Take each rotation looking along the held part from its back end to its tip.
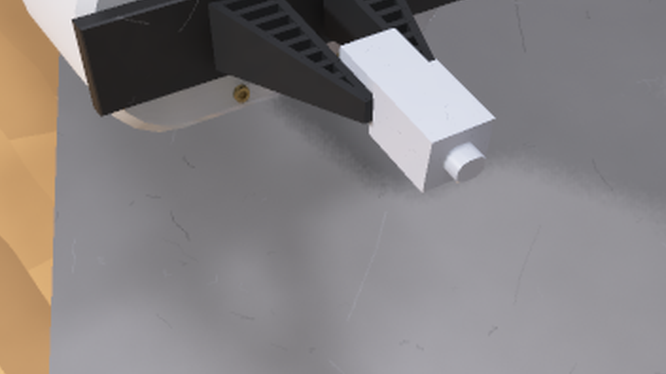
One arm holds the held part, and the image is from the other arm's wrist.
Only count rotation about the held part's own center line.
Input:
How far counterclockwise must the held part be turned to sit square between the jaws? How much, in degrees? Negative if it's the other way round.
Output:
0
